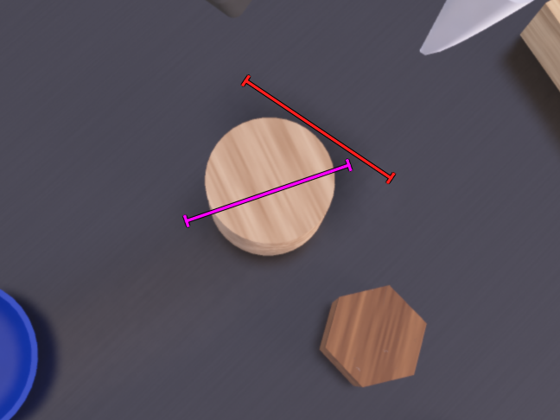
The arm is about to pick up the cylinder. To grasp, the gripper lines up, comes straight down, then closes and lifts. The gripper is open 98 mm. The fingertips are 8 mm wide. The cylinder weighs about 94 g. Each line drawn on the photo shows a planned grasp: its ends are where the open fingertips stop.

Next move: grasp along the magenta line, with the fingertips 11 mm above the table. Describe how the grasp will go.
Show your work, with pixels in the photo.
Open fingertips: (186, 221) and (348, 165)
Way in: clear.
The fingers overlap it by 33 mm from their tips.
Width at the pads: 67 mm
Once gripped, the pads press on it head-on.
Weight: about 94 g
Center of mass: (268, 188), 0 mm horizontally from the middle of where it's gripped
The pads can hold that.
Answer: It's held firmly, and lifts cleanly.
